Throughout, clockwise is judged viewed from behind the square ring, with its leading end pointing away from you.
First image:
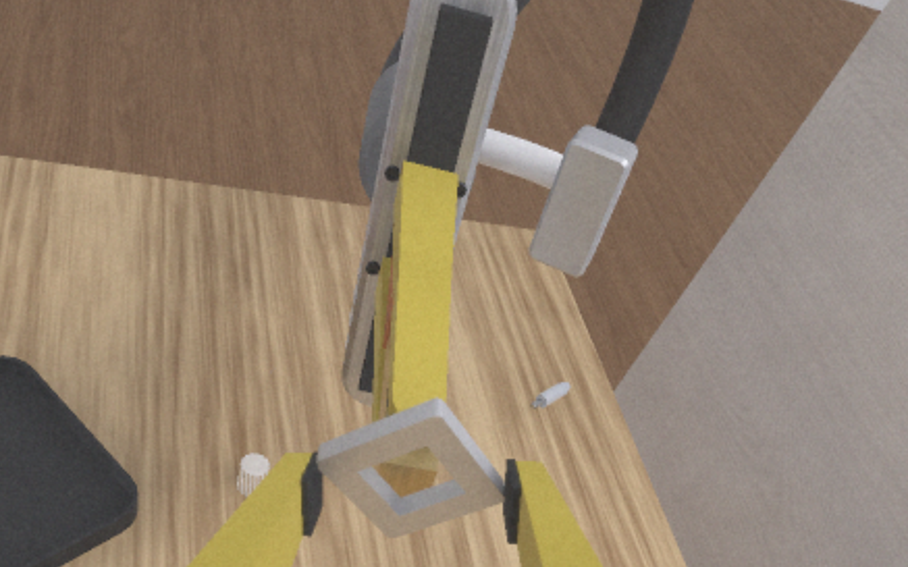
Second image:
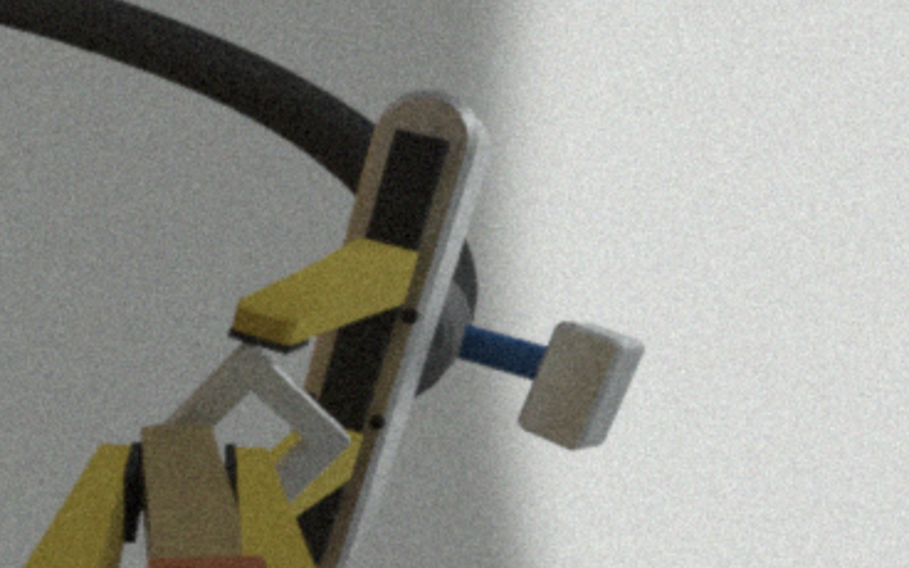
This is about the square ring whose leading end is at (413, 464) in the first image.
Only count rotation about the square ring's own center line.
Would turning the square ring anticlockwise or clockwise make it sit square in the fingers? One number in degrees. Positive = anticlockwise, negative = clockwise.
-31
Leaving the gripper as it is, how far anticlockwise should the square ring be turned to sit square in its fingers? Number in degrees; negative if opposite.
-31
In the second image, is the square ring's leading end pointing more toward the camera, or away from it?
toward
